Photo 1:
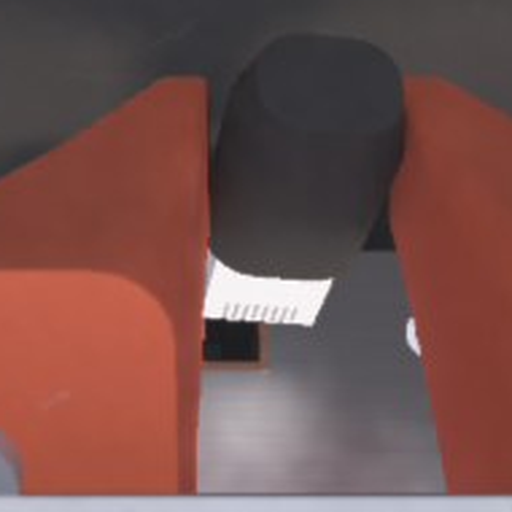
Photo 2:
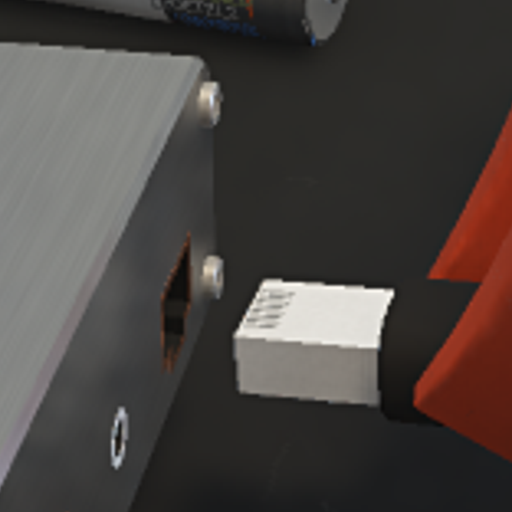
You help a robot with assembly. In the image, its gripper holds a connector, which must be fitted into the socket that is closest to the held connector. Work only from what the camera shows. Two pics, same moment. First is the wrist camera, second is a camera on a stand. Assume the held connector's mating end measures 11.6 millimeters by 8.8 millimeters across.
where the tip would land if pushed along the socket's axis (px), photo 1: (249, 332)
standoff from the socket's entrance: 8.9 mm
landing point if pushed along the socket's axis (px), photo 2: (165, 326)
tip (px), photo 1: (256, 292)
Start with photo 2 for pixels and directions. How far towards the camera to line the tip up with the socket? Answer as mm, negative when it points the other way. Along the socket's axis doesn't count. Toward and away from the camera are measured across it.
-4.4
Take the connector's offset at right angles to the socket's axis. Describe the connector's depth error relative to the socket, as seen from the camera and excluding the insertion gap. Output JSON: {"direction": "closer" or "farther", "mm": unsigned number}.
{"direction": "closer", "mm": 4.4}
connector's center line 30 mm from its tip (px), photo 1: (311, 138)
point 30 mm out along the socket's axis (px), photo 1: (219, 175)
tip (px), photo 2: (250, 335)
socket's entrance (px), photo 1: (203, 330)
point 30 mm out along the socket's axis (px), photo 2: (461, 330)
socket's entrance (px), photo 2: (176, 302)
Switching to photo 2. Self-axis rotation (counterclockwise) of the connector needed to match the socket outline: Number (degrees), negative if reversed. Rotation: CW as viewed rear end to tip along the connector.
1.1
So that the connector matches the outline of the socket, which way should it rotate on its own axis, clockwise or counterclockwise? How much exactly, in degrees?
counterclockwise, 1.1°
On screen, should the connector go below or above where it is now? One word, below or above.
above
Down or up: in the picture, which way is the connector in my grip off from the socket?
down
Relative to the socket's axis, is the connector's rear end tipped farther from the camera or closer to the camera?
closer
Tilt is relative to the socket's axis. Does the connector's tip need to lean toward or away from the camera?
It needs to lean toward the camera.
